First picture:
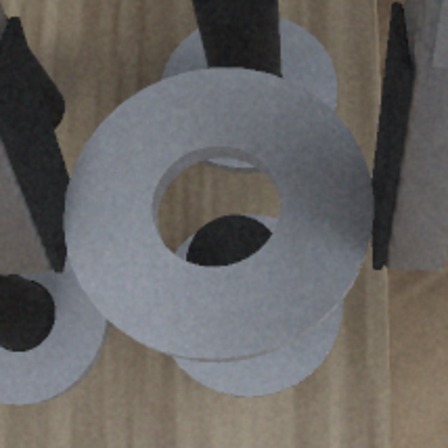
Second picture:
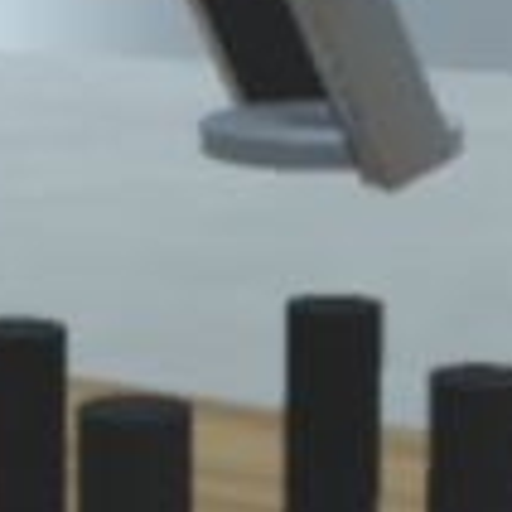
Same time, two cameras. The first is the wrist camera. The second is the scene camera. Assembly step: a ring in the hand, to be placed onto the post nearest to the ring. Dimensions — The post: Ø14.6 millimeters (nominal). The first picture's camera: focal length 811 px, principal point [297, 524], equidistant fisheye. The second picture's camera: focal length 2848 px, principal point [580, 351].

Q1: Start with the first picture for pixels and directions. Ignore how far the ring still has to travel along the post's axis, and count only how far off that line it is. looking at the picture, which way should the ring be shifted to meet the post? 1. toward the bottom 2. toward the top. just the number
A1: 1
